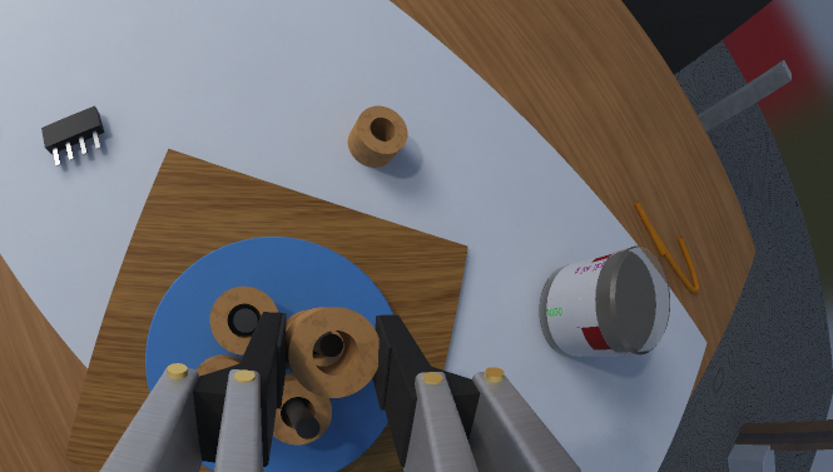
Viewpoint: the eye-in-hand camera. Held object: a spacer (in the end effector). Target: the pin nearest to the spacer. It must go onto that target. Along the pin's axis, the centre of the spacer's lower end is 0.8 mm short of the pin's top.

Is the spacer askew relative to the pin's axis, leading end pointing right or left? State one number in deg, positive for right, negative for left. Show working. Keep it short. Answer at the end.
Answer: Leading end at [324, 346]
10 mm back along its center line: [329, 349]
If it were straight, that would be at [330, 348]
The difference has a component of 0.7 px left
At about 3.13 px/mm, that's 0.7 / 3.13 = 0.2 mm
Its tail end leans asin(0.2 / 10) = 1° that way, so its leading end points right
Final answer: 1
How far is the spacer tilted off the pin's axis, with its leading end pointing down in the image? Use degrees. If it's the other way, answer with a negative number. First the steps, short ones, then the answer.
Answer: Leading end at [324, 346]
10 mm back along its center line: [329, 349]
If it were straight, that would be at [330, 348]
The difference has a component of 1.3 px down in the image
At about 3.1 px/mm, that's 1.3 / 3.1 = 0.4 mm
Its tail end leans asin(0.4 / 10) = 2° that way, so its leading end points up in the image
Final answer: -2
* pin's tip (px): [331, 345]
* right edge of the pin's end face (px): [343, 345]
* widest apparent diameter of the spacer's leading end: 81 px
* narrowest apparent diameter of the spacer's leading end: 78 px
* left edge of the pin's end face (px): [319, 345]
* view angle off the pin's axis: 13°
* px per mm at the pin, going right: 2.9
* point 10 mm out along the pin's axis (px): [338, 346]
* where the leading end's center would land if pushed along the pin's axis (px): [323, 346]
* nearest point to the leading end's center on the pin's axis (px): [332, 345]
